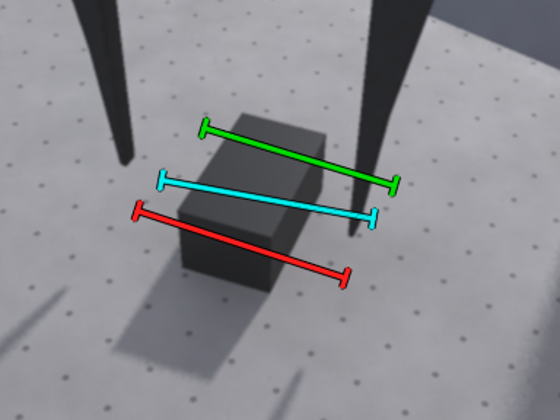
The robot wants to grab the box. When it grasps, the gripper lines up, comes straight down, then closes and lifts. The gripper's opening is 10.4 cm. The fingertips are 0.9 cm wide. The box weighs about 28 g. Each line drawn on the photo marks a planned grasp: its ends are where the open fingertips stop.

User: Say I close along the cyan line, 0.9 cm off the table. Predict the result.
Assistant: It's held firmly, and lifts cleanly.
